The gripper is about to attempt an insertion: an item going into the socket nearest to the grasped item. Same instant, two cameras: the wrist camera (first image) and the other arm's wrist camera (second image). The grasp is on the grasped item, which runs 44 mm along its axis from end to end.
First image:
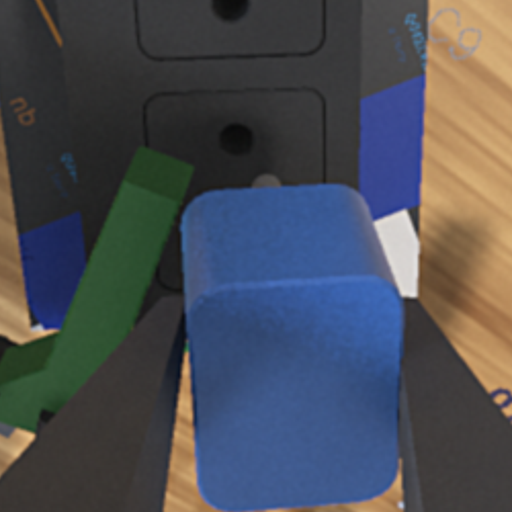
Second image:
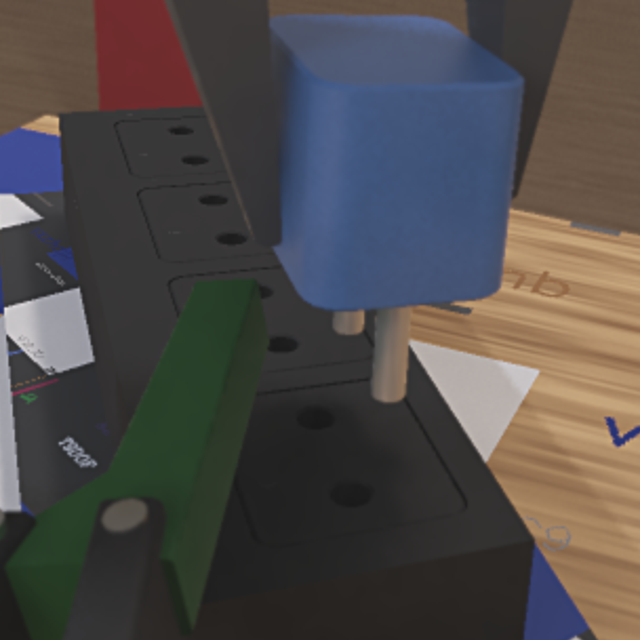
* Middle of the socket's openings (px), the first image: (238, 193)
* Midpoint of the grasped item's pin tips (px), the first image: (267, 242)
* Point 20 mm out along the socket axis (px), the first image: (243, 250)
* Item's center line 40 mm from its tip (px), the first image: (294, 382)
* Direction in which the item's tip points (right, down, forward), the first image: [-0.13, -0.46, 0.88]
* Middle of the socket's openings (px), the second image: (332, 453)
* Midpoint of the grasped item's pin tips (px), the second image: (366, 362)
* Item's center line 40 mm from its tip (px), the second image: (385, 80)
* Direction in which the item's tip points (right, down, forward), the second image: [-0.09, 0.92, 0.37]
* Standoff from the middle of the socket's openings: 15.1 mm
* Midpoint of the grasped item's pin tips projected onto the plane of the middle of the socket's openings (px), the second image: (362, 454)
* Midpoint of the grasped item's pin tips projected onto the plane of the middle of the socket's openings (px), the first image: (262, 199)
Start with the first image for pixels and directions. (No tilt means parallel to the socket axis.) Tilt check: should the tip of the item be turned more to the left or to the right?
right
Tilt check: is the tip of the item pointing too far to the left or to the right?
left
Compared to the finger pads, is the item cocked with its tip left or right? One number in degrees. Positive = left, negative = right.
+7
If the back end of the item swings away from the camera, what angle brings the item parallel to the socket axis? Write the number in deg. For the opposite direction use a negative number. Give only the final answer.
+1
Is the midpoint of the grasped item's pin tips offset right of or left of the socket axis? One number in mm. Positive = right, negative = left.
+3.9
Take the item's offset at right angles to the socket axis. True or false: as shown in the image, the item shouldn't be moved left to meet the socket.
False
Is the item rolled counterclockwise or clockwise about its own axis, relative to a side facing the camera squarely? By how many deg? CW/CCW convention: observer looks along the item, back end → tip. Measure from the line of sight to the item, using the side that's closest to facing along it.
Clockwise, 8°
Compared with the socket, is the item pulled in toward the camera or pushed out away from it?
Pushed out
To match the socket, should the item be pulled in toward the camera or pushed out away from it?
Pulled in
